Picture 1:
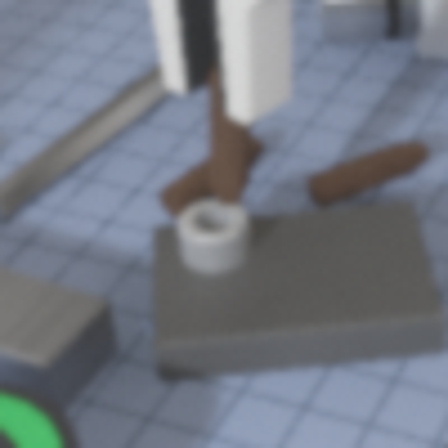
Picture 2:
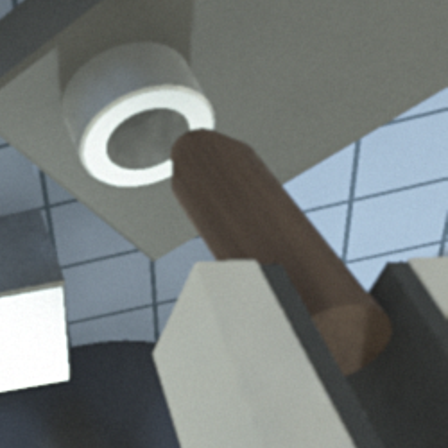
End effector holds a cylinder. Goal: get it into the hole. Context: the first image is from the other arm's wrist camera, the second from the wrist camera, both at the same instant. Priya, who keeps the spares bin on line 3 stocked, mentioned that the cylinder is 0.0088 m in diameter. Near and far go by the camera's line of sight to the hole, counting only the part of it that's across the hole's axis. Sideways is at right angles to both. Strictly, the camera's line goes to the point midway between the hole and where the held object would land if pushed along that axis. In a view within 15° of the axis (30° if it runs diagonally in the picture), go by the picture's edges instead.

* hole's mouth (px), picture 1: [212, 219]
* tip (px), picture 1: [229, 201]
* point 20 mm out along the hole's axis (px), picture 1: [204, 140]
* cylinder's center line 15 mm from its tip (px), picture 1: [230, 137]
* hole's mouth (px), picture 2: [147, 139]
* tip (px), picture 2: [195, 148]
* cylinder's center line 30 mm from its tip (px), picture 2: [328, 334]
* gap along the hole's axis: 0.005 m
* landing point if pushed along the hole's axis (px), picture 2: [180, 121]
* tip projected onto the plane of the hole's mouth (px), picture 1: [231, 218]
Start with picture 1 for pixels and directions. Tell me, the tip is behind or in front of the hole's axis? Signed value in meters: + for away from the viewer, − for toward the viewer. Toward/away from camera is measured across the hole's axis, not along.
0.000
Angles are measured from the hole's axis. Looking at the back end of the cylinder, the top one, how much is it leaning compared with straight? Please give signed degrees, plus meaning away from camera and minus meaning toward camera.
+5°
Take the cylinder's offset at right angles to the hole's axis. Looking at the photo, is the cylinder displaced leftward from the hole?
No
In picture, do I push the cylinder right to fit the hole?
No
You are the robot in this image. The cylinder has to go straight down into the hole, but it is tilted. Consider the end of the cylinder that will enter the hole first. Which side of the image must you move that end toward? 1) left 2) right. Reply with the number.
2
